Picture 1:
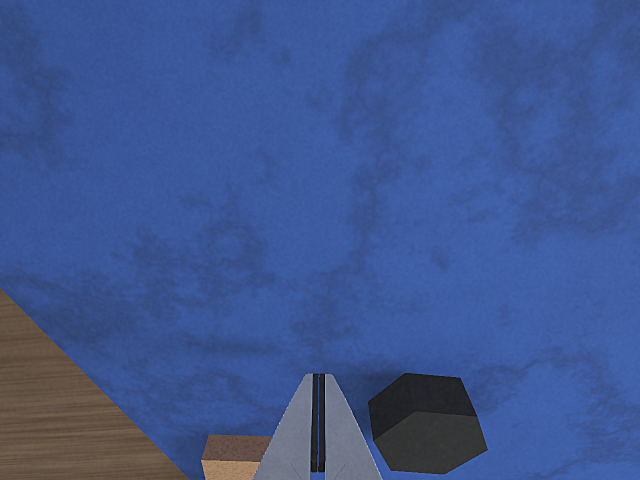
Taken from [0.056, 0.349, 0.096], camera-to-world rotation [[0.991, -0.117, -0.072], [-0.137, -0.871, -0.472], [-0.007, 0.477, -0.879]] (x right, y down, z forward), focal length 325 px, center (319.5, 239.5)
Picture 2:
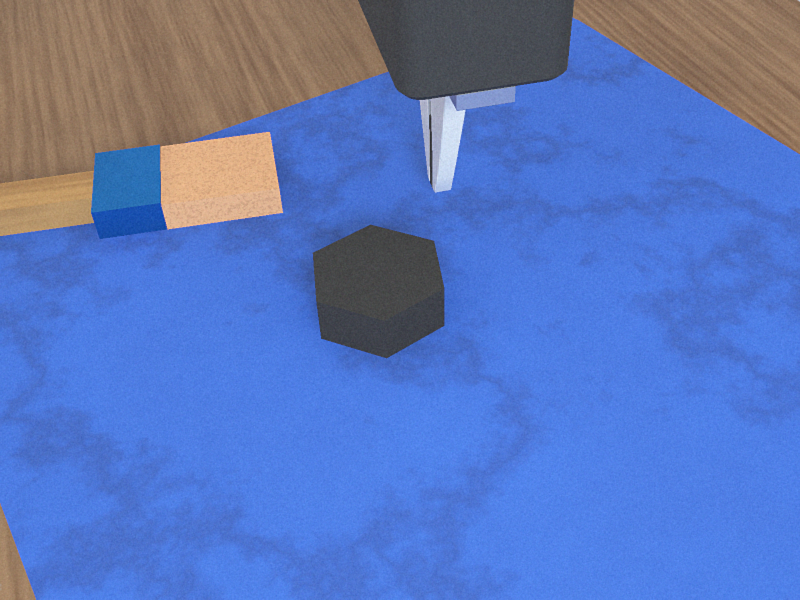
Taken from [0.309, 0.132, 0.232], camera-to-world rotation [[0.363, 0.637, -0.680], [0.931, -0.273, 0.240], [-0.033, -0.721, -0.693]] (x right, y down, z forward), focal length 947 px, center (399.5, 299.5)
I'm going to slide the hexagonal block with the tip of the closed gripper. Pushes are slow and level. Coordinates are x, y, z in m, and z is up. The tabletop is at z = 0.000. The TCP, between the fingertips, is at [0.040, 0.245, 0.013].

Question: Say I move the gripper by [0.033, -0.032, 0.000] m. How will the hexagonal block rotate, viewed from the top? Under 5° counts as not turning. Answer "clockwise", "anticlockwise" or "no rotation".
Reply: no rotation

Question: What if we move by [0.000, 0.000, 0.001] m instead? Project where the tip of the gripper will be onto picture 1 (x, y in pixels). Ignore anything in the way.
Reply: [318, 379]

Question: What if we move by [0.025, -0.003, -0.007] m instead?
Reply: [382, 364]
